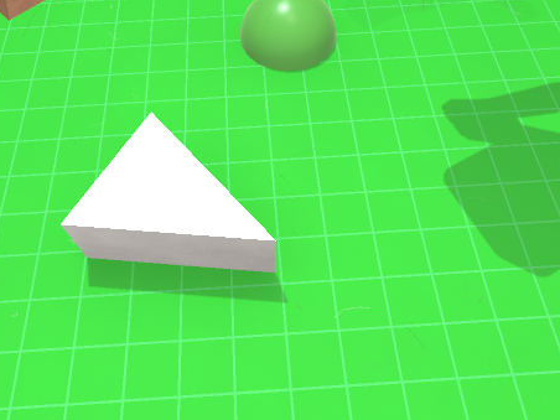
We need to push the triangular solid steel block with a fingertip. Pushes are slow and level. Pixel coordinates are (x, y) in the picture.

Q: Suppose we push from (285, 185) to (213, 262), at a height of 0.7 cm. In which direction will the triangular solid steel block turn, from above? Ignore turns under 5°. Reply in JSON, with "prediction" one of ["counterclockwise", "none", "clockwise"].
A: {"prediction": "clockwise"}
